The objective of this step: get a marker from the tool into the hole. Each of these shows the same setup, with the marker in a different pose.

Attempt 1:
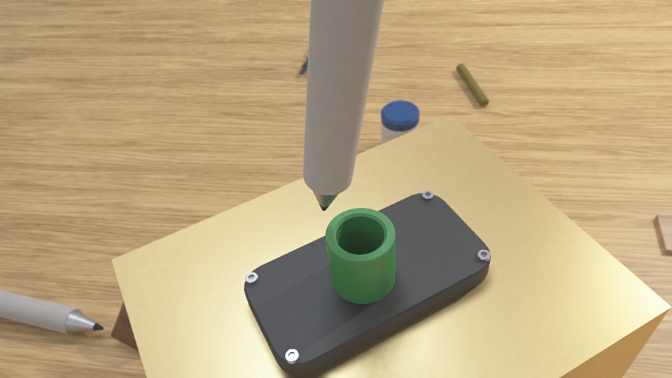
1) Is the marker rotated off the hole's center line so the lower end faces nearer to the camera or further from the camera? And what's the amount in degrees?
11 degrees further
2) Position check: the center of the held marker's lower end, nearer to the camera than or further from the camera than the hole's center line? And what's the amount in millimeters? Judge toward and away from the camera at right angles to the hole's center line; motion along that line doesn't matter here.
7.7 mm further
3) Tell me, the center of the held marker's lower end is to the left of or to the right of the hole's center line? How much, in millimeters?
12.7 mm left
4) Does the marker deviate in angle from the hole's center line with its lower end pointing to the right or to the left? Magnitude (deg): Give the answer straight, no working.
8 degrees left
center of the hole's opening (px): (360, 233)
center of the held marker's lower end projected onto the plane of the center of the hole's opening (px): (325, 221)

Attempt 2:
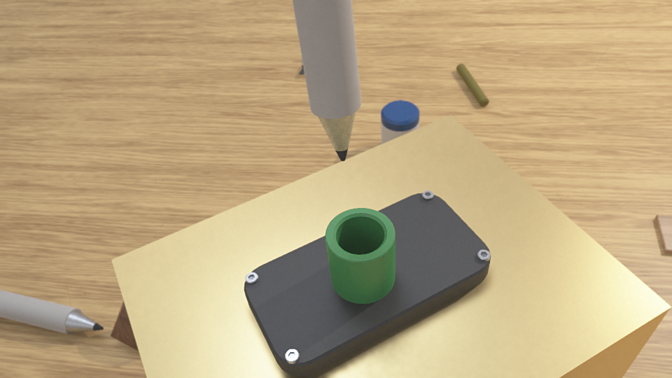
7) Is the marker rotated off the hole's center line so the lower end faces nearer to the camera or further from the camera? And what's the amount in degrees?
7 degrees nearer
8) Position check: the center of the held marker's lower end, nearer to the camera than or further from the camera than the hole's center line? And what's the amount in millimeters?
13.2 mm further
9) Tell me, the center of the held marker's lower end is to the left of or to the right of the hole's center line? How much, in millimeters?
4.0 mm left
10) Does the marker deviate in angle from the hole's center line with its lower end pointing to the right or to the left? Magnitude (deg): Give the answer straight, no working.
2 degrees right
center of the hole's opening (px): (360, 233)
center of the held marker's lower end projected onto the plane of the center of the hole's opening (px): (347, 208)

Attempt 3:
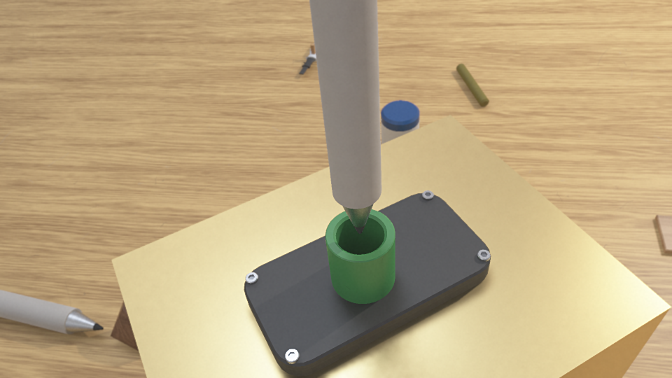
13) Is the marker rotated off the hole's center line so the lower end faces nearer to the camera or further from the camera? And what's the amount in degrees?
0 degrees
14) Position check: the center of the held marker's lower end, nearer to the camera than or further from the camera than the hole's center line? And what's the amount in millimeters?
0.0 mm
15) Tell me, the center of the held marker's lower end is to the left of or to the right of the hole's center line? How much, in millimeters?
0.0 mm
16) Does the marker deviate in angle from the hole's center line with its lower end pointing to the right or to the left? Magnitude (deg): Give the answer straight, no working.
0 degrees
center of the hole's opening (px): (360, 233)
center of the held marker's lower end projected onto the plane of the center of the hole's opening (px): (360, 233)

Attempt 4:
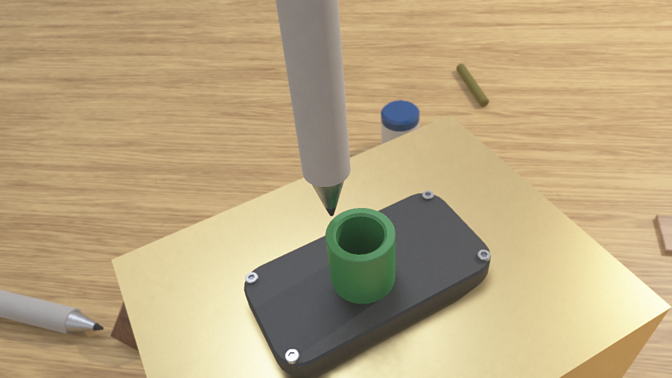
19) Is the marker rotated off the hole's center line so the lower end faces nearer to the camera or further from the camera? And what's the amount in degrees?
3 degrees nearer
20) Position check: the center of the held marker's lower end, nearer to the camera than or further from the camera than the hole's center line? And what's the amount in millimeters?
8.2 mm further
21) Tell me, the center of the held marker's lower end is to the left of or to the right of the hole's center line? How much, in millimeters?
10.1 mm left
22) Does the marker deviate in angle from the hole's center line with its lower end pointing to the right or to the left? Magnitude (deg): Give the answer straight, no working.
0 degrees
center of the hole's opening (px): (360, 233)
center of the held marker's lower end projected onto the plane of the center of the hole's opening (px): (332, 219)

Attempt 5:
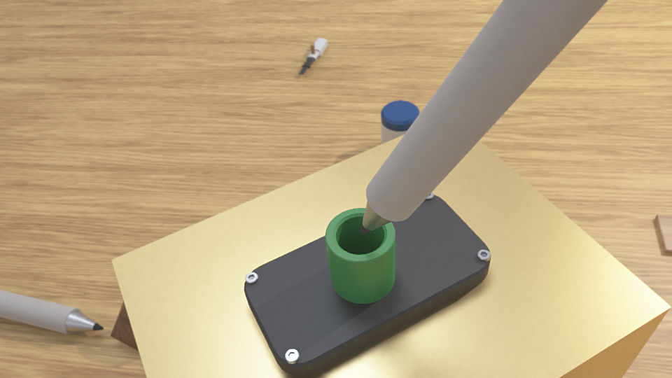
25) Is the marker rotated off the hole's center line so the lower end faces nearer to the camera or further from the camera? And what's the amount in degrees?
10 degrees further
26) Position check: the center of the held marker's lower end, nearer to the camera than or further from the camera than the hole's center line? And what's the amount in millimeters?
6.0 mm nearer
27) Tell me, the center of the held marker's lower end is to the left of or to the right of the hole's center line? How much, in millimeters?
1.1 mm right
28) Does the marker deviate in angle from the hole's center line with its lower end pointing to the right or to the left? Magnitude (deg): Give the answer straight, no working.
25 degrees left
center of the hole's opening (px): (360, 233)
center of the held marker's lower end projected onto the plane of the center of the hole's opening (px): (363, 245)

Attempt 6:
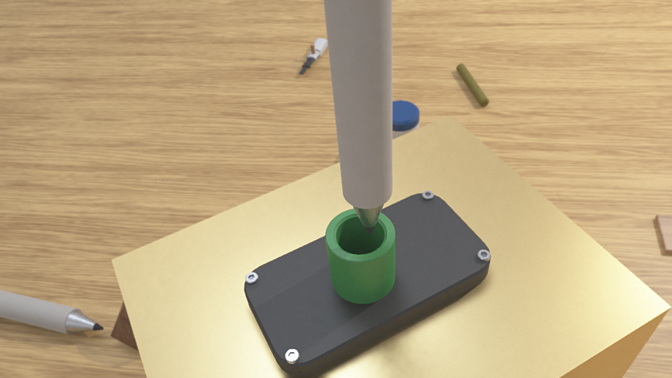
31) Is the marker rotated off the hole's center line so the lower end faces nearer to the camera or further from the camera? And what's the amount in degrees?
0 degrees
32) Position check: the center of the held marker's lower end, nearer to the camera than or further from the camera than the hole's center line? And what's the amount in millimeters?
1.2 mm nearer
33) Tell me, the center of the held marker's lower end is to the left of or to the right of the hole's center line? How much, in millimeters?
3.6 mm right
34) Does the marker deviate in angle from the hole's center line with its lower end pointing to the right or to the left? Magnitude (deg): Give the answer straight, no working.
0 degrees
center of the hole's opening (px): (360, 233)
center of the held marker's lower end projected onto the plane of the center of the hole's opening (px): (369, 235)

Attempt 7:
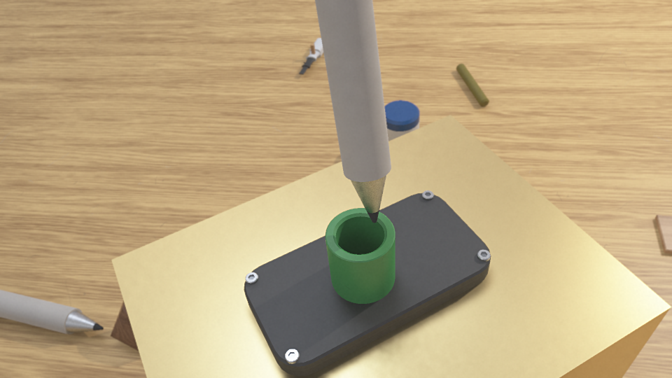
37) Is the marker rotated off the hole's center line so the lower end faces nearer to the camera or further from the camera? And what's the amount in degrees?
15 degrees nearer
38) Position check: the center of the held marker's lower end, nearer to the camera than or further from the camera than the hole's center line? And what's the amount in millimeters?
3.4 mm further
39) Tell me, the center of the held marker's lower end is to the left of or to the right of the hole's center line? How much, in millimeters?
5.8 mm right
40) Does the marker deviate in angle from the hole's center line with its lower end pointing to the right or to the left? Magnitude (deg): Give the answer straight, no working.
4 degrees right
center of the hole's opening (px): (360, 233)
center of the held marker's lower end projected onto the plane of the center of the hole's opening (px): (374, 225)

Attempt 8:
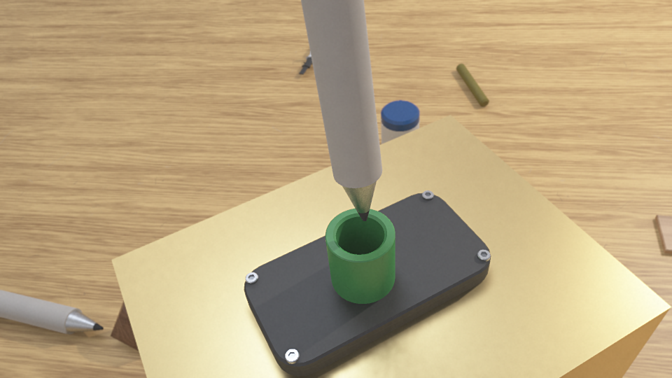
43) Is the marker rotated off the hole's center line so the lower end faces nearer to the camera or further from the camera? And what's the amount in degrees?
6 degrees nearer
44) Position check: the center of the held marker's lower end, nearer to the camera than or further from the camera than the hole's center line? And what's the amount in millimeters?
2.3 mm further
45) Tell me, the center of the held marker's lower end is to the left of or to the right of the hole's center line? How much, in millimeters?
2.1 mm right
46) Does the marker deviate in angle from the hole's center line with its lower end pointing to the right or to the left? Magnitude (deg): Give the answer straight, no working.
4 degrees right
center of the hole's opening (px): (360, 233)
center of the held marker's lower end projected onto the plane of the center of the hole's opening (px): (365, 228)
